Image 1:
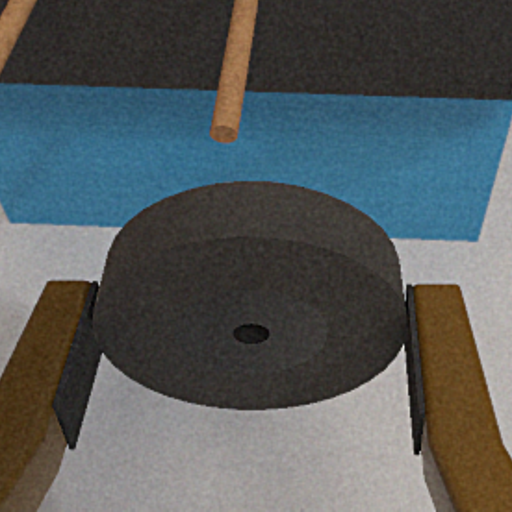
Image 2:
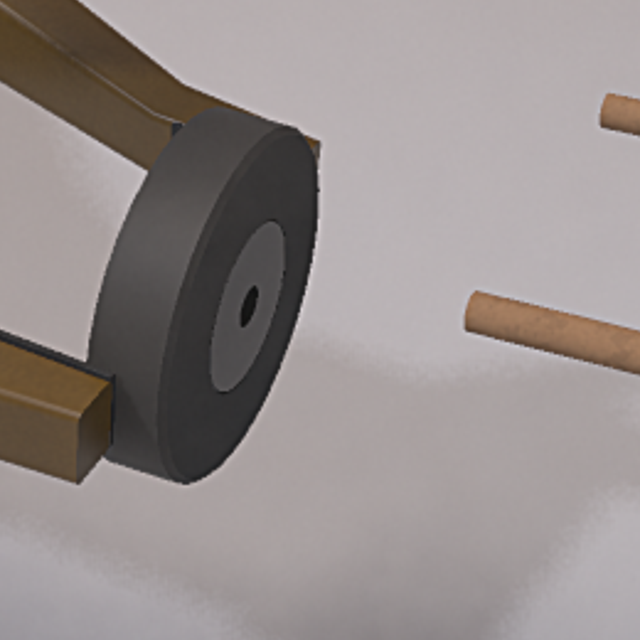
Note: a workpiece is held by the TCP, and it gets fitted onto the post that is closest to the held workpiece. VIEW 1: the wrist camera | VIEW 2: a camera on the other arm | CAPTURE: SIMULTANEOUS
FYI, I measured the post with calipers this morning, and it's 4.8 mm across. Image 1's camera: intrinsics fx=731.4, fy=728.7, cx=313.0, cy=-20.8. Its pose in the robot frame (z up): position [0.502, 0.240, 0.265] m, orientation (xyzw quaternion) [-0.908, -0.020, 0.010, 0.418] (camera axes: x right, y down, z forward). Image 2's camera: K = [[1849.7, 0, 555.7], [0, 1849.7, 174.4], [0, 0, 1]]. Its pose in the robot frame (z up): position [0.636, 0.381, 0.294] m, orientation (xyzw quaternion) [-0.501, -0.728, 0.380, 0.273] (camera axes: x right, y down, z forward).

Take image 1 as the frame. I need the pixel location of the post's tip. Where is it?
[223, 134]
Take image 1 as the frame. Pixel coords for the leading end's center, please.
[254, 273]
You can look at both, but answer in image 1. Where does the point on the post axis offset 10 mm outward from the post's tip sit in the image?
[215, 184]
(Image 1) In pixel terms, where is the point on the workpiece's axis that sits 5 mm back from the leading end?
[252, 305]
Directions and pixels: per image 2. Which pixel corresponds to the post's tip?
[471, 311]
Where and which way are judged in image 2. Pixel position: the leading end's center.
[248, 306]
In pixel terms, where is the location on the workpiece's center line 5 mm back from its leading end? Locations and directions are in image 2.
[208, 294]
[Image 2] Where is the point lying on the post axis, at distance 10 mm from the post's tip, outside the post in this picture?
[391, 291]
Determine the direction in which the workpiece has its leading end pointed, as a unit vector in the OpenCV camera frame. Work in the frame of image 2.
[0.95, 0.26, -0.17]
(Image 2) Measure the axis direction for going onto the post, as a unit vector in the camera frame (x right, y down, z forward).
[0.94, 0.21, -0.28]
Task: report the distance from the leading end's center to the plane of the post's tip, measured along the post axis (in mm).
24.3 mm
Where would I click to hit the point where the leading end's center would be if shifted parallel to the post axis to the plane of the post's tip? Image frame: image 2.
[444, 357]
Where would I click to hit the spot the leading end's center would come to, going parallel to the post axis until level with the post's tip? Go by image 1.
[269, 138]
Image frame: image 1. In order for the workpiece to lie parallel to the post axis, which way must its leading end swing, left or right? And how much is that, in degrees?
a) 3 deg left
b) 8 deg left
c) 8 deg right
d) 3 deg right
d
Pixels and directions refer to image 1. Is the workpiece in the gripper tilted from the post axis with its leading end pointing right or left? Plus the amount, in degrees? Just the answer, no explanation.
left, 3 deg
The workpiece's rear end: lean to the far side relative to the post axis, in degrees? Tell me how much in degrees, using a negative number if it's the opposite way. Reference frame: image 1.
-6
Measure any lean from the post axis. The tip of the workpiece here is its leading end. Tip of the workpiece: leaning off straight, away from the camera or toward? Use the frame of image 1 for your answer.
Away
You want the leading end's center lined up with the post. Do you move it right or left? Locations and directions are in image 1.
left
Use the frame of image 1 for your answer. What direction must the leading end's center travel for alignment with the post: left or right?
left
